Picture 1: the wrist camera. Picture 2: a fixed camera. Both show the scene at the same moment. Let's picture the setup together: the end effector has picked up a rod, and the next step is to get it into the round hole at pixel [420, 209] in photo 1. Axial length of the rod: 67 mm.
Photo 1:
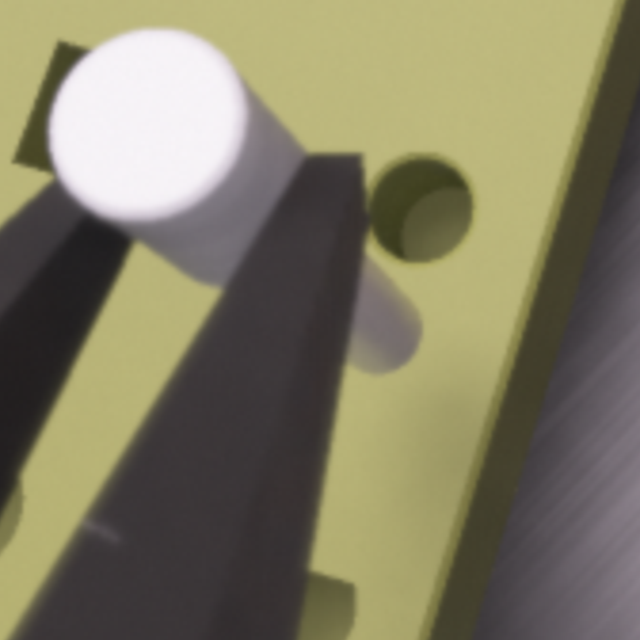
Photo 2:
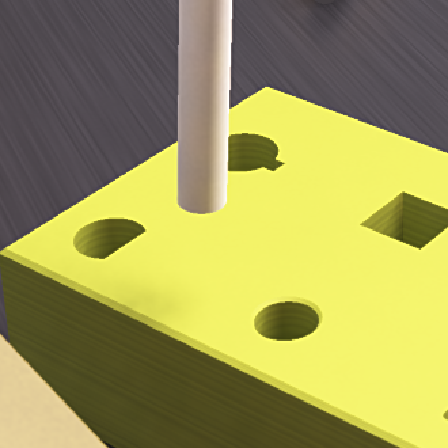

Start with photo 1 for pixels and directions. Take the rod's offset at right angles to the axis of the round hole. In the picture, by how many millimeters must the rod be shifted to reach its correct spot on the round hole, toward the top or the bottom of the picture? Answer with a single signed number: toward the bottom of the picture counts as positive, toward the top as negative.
-12.6 mm
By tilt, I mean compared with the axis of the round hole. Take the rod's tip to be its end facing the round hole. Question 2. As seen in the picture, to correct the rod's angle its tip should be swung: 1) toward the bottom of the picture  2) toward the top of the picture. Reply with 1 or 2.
2
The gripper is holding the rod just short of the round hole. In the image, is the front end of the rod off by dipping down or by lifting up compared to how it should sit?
down
